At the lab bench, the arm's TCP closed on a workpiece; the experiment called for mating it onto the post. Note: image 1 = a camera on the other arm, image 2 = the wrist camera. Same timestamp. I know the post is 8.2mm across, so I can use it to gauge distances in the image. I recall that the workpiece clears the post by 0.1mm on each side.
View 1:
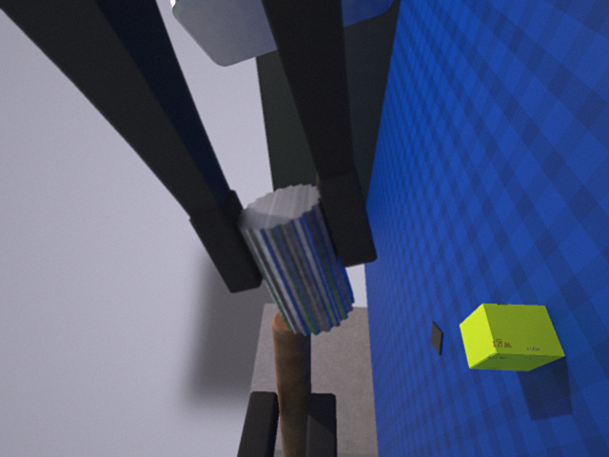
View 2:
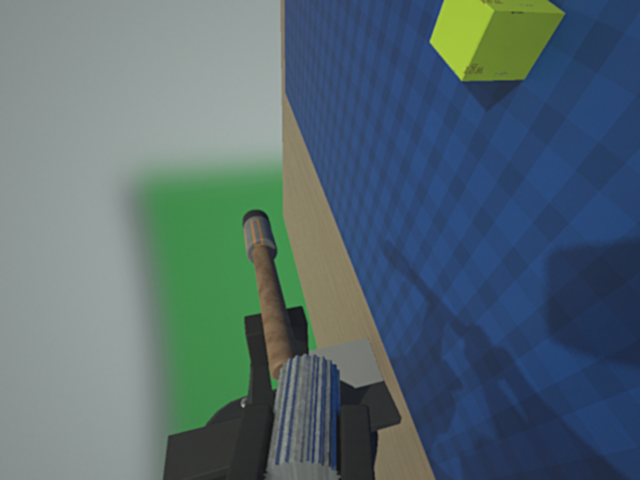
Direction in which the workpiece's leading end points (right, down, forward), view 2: [0.01, -0.55, 0.83]
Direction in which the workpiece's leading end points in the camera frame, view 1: [0.29, 0.82, 0.50]
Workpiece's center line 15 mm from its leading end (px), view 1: [295, 247]
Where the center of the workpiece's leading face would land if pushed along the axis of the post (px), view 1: [318, 316]
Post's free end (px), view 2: [286, 371]
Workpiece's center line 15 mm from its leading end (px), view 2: [305, 433]
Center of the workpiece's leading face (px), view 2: [310, 373]
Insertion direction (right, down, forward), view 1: [0.00, 0.89, 0.46]
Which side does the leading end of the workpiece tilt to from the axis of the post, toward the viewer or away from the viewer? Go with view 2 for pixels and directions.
Toward
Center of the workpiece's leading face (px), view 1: [318, 305]
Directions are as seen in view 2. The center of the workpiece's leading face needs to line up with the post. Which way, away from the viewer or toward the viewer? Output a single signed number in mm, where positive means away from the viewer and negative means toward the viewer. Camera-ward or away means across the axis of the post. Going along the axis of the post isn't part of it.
+0.2
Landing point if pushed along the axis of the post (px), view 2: [307, 364]
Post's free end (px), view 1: [291, 318]
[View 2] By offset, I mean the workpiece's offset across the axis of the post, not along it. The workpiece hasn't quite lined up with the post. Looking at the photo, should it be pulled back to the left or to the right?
It should be pulled back to the left.
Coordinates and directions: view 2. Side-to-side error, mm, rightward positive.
5.7 mm
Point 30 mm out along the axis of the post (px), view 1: [284, 179]
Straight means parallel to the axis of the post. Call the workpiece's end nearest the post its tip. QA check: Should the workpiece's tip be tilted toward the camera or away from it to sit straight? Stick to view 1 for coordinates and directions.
The tip should be tilted 3° toward the camera.
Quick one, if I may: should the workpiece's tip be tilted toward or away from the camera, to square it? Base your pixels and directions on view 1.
Toward
